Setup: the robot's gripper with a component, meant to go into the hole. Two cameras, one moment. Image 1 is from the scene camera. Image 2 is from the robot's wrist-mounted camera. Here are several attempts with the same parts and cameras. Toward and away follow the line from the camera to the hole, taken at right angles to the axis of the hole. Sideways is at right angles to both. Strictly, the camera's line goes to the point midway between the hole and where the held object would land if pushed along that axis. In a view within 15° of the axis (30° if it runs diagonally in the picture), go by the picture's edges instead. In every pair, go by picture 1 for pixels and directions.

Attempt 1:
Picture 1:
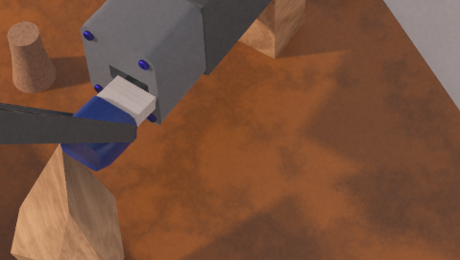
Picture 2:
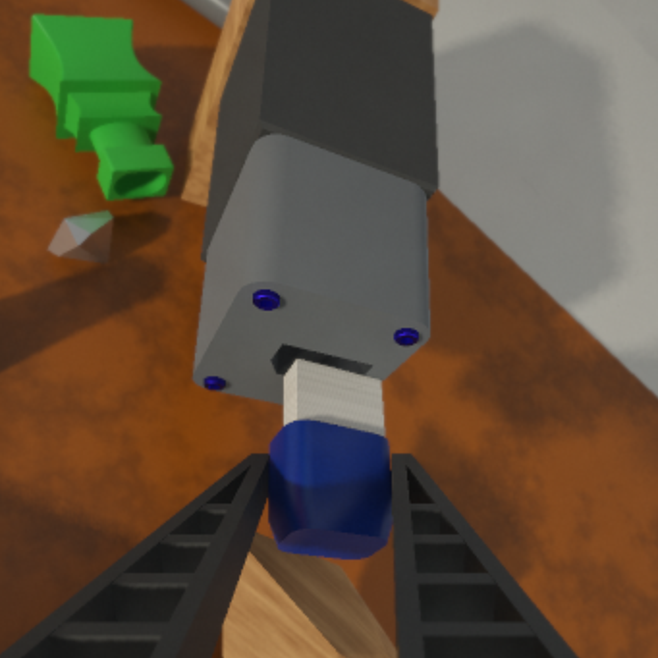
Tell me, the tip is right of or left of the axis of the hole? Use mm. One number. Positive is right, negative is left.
+6
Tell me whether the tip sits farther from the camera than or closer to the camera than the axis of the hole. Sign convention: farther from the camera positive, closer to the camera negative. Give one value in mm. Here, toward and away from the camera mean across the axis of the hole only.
+2
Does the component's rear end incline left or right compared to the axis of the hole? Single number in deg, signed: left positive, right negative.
+3
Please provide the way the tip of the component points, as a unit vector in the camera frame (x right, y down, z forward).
[0.52, -0.55, 0.65]

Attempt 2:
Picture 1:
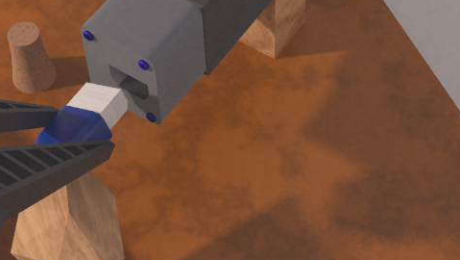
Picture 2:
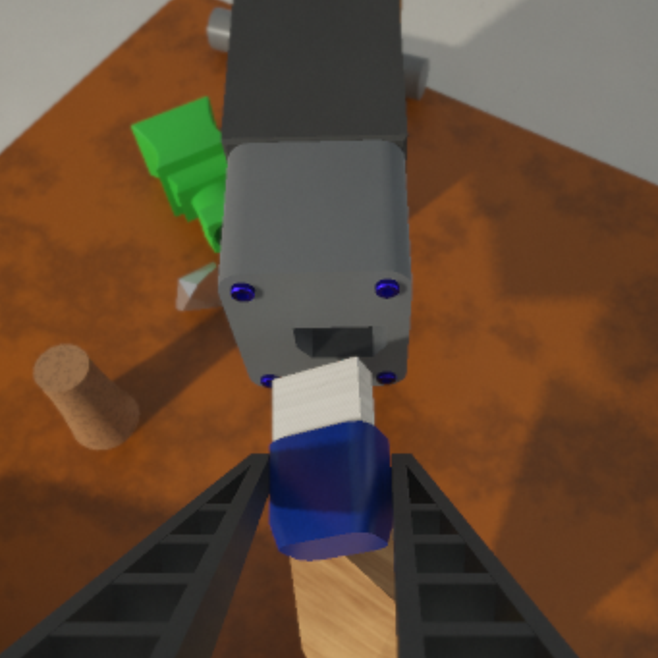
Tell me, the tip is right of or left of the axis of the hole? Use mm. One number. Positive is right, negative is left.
-3
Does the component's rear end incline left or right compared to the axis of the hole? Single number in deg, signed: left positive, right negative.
-1
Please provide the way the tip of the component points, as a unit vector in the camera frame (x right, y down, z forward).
[0.50, -0.64, 0.59]

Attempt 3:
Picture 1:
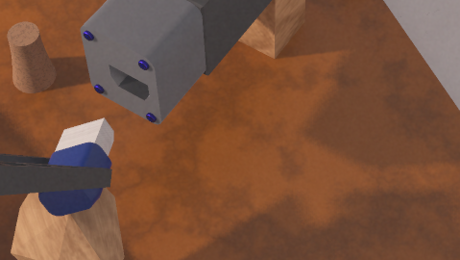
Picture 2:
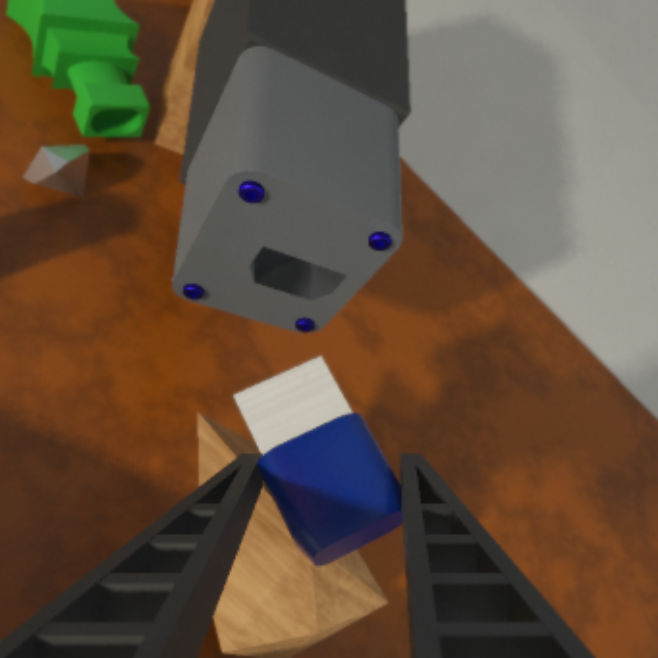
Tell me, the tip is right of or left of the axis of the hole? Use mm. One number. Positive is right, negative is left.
+2
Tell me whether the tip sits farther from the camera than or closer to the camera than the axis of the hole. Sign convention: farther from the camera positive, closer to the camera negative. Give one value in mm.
+4
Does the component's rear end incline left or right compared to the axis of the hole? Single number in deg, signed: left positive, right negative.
-14
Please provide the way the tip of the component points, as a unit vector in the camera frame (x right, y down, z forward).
[0.14, -0.59, 0.80]

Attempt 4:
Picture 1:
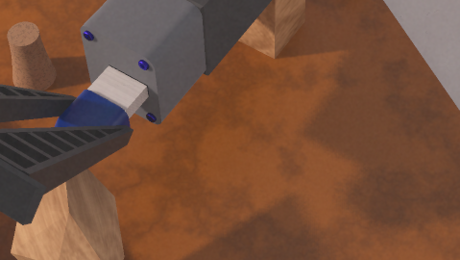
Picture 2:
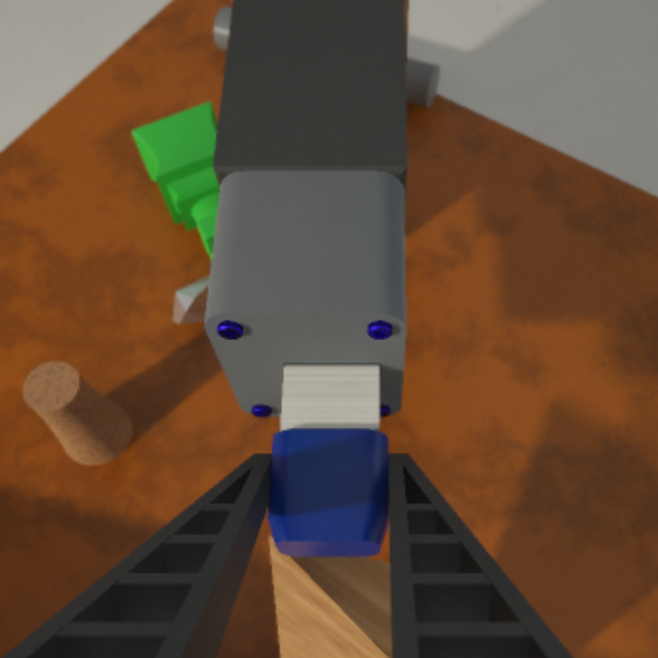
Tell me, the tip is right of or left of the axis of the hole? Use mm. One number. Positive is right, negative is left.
0
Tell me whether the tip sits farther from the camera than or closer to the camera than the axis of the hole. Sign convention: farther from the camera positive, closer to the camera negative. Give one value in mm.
0
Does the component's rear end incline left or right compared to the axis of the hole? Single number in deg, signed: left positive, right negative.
0
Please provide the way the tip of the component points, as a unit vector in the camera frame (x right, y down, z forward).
[0.53, -0.64, 0.56]

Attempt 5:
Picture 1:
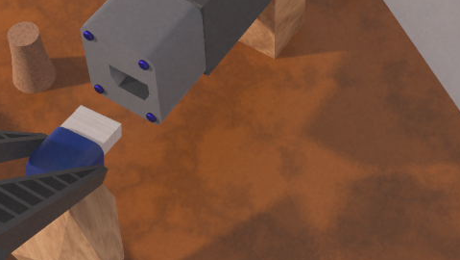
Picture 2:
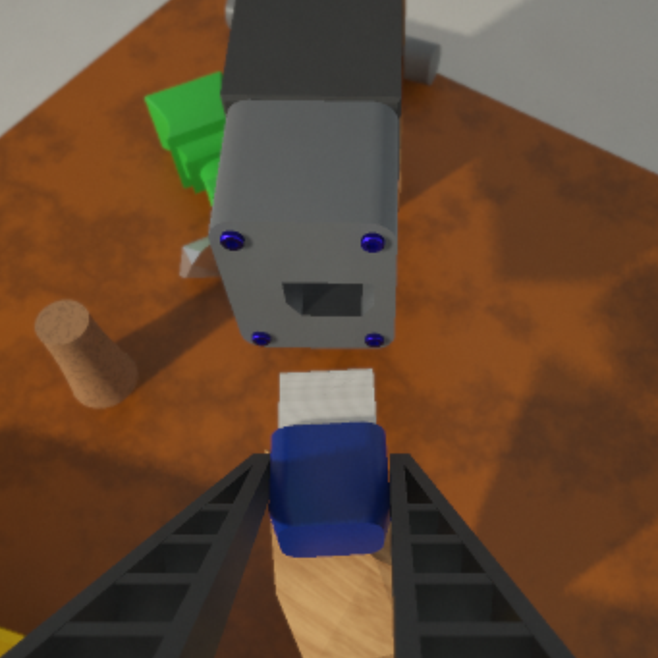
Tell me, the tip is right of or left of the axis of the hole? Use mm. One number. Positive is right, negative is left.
+3
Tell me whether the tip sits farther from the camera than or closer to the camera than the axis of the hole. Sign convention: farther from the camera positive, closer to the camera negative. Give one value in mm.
+4
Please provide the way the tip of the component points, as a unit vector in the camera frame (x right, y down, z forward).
[0.45, -0.54, 0.71]
